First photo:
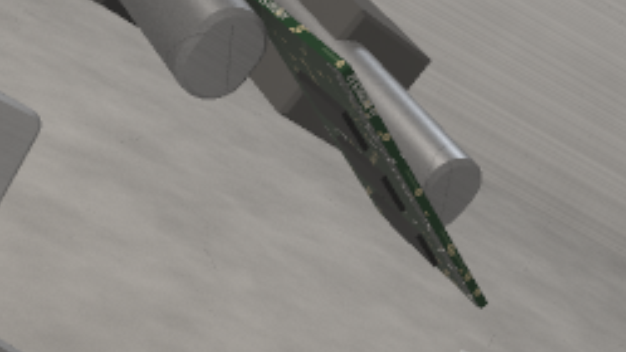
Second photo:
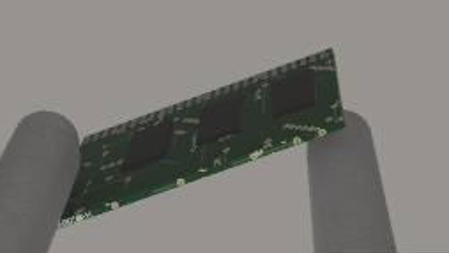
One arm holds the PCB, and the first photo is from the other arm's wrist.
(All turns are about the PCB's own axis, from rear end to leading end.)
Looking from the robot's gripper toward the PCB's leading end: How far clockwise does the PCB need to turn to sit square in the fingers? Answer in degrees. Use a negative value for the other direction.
21

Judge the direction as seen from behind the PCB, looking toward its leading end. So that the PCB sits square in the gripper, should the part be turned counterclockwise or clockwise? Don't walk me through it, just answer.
Clockwise
